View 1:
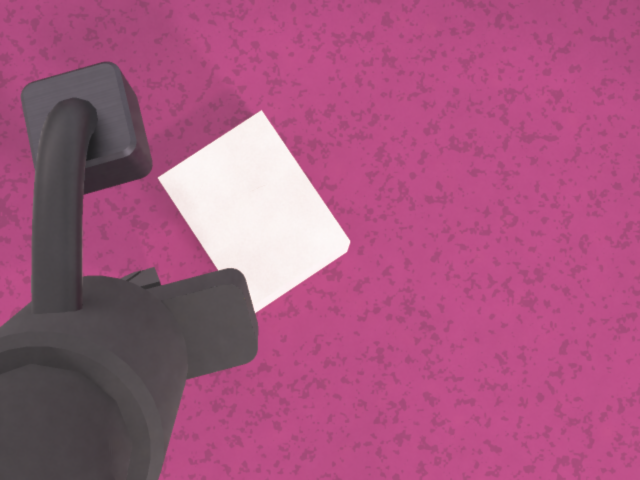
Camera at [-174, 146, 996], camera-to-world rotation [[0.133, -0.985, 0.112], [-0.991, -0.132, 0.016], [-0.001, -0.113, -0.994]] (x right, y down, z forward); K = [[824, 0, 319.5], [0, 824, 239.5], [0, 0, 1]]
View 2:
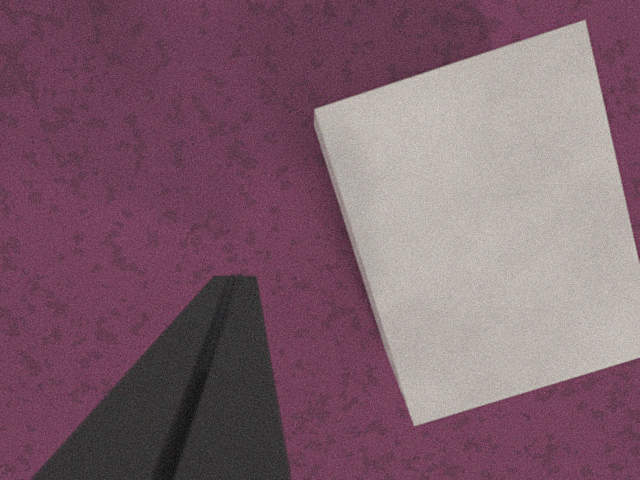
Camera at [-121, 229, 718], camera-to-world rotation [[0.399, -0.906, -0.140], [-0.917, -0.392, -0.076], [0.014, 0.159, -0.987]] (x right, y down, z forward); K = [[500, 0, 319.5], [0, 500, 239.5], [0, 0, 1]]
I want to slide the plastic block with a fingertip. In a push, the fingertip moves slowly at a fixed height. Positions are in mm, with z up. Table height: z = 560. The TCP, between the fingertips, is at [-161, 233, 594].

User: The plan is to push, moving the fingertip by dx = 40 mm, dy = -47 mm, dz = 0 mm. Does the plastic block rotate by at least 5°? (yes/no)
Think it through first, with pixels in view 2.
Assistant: The push goes from [237, 299] to [469, 230].
In view 2, it goes mostly right.
The center of mass is at [461, 222]. Projected to the push's height, it's at [472, 226].
The push's line passes through the center of mass.
Pushing right, through the center of mass, slides it with almost no turn.
Answer: no

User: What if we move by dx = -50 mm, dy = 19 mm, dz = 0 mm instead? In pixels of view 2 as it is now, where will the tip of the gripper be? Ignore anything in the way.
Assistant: [100, 437]

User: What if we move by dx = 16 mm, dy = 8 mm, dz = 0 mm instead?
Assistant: [231, 230]

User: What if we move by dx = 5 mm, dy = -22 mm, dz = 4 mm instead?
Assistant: [325, 320]
